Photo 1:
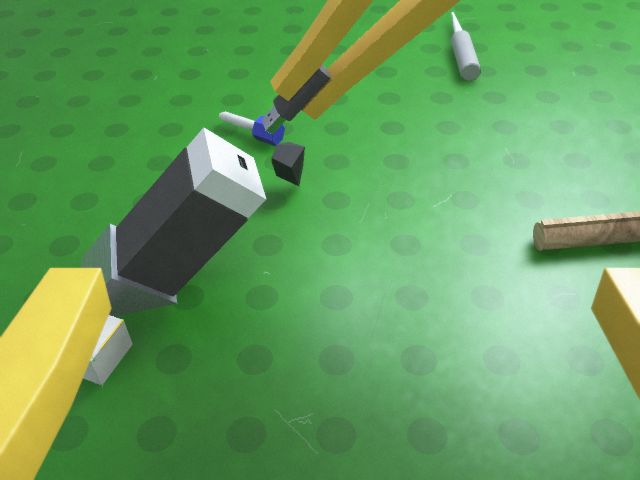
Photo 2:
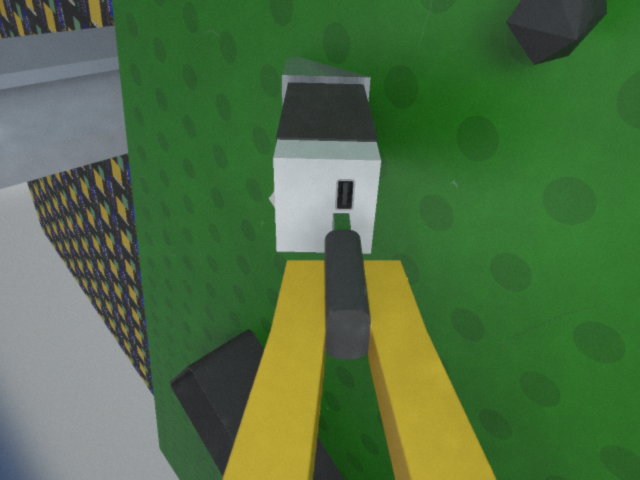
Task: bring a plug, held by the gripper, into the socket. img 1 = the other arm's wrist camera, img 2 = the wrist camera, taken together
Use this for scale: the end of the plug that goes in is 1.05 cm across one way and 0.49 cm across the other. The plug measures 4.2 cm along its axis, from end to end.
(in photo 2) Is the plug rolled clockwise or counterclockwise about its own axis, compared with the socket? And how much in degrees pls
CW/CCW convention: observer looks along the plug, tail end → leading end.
1 degree counterclockwise
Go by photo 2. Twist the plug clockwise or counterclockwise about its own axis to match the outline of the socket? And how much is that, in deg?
1 degree clockwise
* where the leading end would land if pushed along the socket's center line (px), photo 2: (338, 189)
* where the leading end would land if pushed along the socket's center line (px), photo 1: (238, 158)
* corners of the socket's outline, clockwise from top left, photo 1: (237, 154), (244, 158), (247, 170), (240, 166)
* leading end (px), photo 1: (266, 127)
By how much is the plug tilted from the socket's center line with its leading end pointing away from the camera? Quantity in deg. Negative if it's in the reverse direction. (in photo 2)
0
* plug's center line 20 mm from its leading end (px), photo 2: (343, 271)
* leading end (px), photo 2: (340, 227)
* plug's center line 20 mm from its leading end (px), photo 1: (292, 99)
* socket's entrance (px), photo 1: (242, 162)
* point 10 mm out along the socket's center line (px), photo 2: (346, 210)
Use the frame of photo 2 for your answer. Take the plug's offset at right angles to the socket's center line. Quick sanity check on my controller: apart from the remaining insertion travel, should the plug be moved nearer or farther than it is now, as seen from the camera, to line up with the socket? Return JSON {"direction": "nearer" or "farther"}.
{"direction": "farther"}
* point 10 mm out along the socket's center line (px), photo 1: (254, 149)
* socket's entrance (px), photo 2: (345, 195)
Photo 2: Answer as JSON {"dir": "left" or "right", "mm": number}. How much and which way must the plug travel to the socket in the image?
{"dir": "right", "mm": 2.1}
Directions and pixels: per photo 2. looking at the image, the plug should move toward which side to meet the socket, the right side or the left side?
the right side
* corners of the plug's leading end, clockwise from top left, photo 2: (332, 212), (349, 212), (348, 242), (331, 242)
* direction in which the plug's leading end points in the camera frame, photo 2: [0.00, -0.58, 0.82]
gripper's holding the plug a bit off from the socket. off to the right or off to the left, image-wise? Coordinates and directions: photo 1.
to the left
